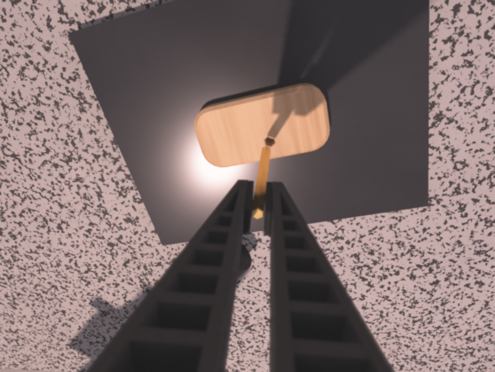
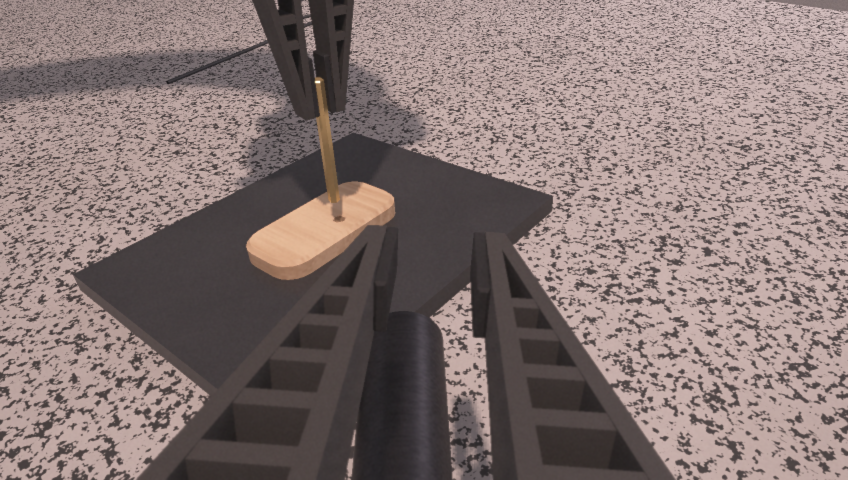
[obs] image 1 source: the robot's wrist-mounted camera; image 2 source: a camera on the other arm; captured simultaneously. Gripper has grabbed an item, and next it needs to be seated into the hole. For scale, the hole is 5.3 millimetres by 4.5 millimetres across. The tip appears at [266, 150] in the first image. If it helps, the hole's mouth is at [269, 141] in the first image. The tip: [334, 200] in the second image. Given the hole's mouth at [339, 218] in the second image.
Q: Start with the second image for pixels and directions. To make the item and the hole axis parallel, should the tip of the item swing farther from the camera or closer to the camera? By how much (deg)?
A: 3.6 degrees closer
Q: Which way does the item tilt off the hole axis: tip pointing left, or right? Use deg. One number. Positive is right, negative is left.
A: -0.9
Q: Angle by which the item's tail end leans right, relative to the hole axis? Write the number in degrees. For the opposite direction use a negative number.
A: 0.9
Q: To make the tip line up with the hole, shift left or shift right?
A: Right
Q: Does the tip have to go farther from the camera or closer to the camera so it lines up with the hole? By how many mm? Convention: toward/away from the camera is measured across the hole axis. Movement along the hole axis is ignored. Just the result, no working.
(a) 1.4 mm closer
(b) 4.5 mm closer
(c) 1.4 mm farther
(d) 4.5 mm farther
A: c
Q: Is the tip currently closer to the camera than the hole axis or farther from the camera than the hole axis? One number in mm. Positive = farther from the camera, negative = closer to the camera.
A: -1.4
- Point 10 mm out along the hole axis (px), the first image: [269, 148]
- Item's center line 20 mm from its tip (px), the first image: [263, 170]
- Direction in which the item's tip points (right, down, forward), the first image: [0.10, -0.51, 0.86]
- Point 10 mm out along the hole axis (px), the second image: [335, 196]
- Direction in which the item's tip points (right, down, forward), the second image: [0.03, 0.79, 0.61]
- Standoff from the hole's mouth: 9.2 mm
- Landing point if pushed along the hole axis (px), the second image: [337, 220]
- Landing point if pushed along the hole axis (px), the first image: [267, 143]
